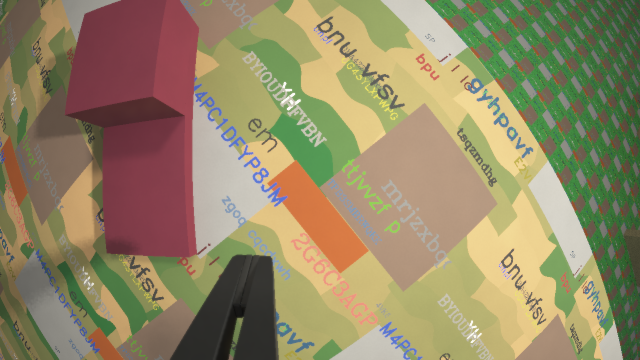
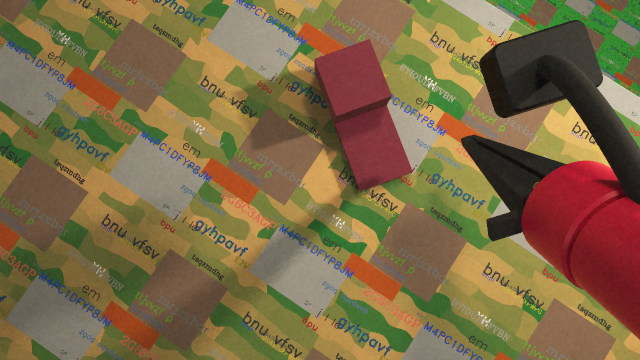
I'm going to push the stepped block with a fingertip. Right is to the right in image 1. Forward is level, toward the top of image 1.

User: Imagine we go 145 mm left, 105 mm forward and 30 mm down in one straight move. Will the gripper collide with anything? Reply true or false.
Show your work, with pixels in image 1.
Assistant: Path of the gripper's tip: [254, 261] to [49, 48]
Height above the table: 53 mm to 23 mm
After 90 mm, a finger hits the stepped block at [96, 107].
Answer: true
